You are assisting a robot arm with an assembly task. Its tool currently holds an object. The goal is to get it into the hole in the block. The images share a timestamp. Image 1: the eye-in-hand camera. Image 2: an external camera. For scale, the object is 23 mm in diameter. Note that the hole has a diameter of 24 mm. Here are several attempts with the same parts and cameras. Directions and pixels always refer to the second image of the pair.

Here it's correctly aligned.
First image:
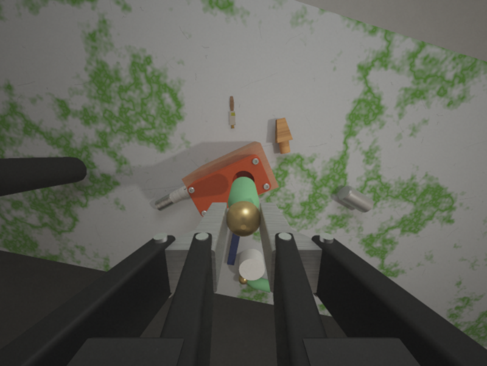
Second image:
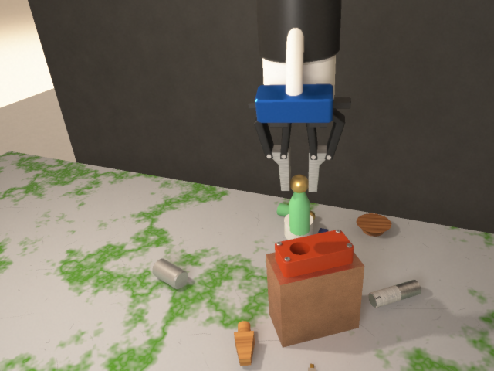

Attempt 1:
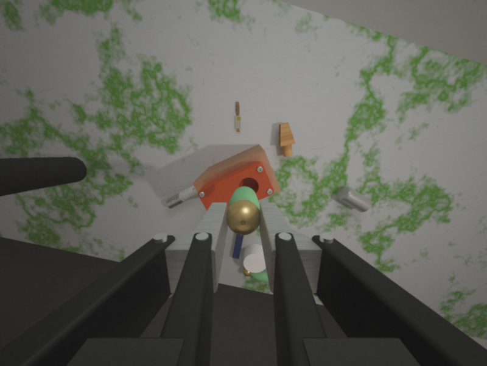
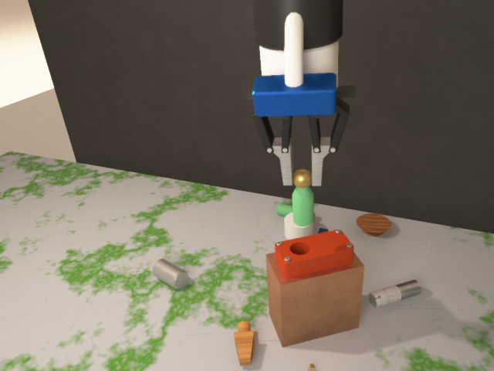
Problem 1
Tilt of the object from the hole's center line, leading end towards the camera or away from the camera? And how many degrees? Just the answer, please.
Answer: away, 12°
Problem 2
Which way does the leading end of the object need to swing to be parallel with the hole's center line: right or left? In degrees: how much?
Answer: left, 1°
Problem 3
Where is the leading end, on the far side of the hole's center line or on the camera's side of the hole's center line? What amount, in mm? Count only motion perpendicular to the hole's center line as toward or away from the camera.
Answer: camera's side, 4.0 mm
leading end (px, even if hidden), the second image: (303, 219)
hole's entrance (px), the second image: (299, 248)
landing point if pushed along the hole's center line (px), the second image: (303, 250)
